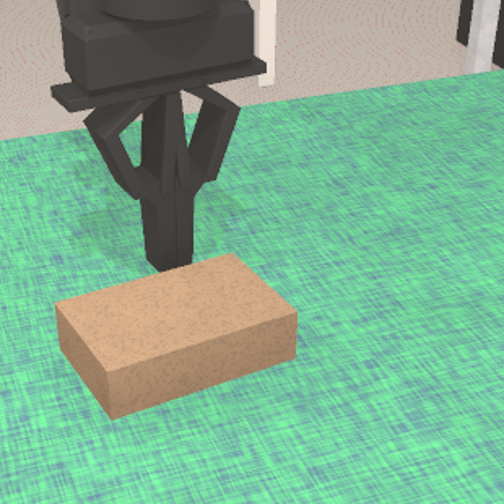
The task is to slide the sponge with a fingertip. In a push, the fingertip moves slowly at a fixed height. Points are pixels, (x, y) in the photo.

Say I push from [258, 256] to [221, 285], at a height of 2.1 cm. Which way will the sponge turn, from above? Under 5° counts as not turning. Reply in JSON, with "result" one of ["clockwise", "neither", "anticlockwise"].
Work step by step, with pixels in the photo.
In the photo, it goes mostly left.
The center of mass is at [176, 330]. Projected to the push's height, it's at [175, 320].
The push's line passes through the center of mass.
Pushing left, through the center of mass, slides it with almost no turn.
Answer: {"result": "neither"}
